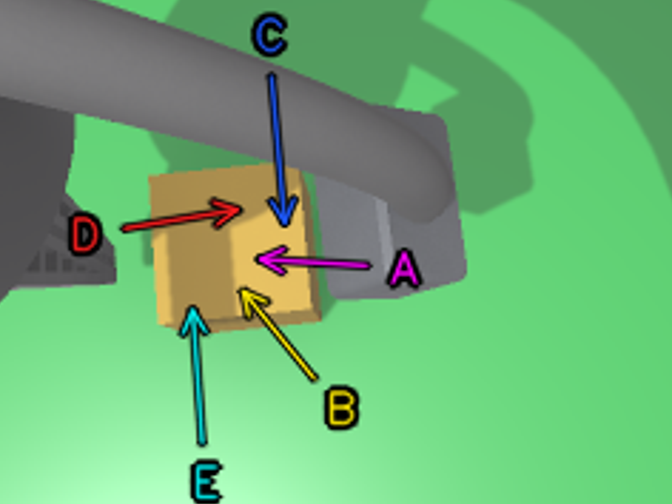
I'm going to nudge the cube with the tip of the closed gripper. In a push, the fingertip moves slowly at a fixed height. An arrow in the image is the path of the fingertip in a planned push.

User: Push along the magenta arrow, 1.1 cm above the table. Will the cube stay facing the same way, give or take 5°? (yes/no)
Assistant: yes
